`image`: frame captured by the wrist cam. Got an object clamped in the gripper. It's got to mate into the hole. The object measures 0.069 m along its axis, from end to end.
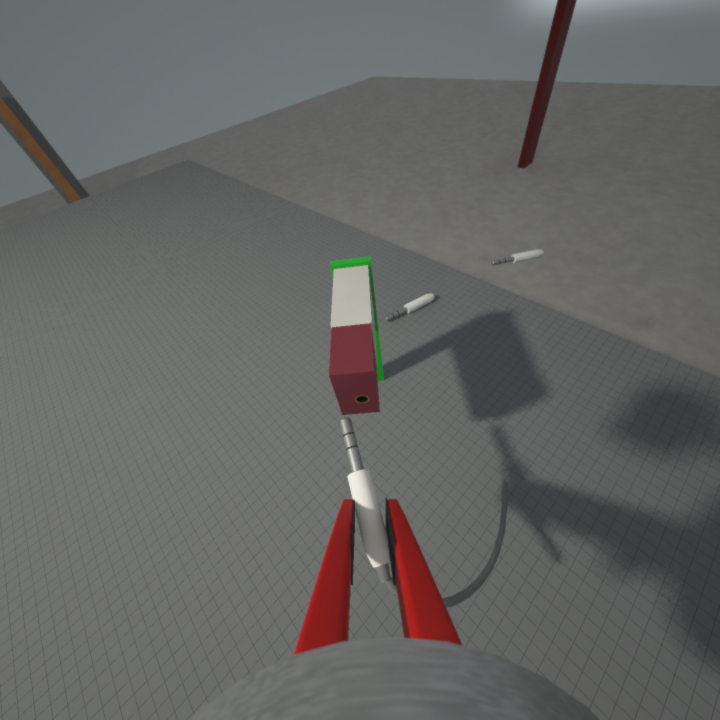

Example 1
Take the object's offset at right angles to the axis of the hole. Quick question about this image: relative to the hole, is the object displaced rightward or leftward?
It's displaced leftward.
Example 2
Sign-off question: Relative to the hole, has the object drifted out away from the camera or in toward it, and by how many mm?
Out away from the camera, 5 mm
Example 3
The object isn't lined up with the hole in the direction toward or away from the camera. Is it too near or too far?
Too far
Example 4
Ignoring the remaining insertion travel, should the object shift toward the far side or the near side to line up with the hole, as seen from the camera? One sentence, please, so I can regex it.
It should shift toward the near side.
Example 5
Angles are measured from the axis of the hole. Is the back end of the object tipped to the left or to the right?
right
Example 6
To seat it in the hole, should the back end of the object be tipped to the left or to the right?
left
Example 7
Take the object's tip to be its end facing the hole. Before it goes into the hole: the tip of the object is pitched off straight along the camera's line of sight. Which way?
Toward the lens
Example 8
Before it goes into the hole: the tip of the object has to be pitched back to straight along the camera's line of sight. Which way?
Away from the lens
